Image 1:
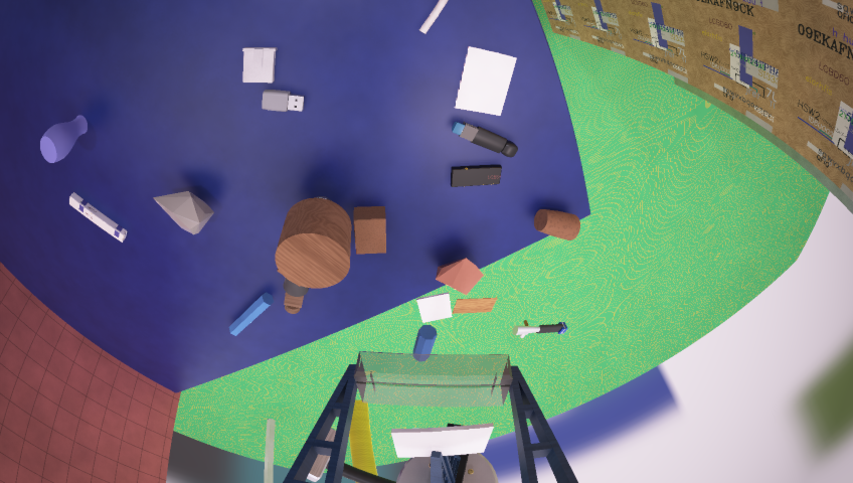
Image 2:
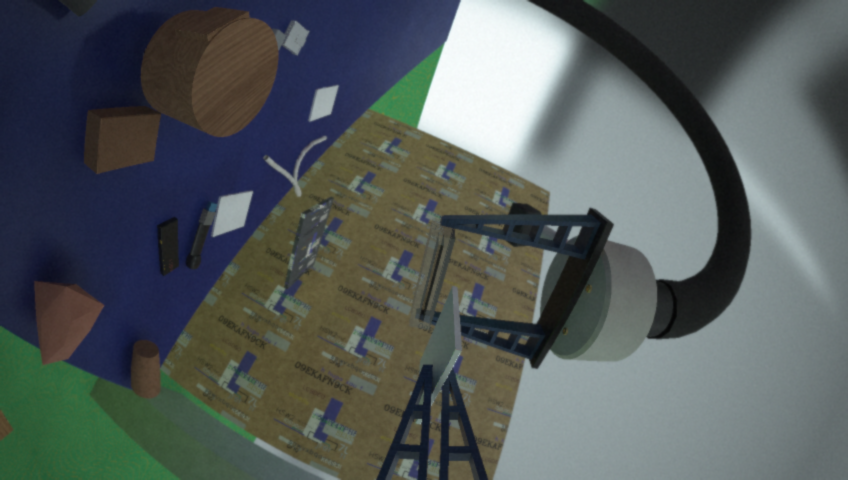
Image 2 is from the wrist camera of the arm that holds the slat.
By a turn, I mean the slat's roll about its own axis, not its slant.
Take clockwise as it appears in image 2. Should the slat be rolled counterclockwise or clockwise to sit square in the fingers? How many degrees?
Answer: counterclockwise, 16.8 degrees

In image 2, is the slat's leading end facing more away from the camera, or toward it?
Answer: away
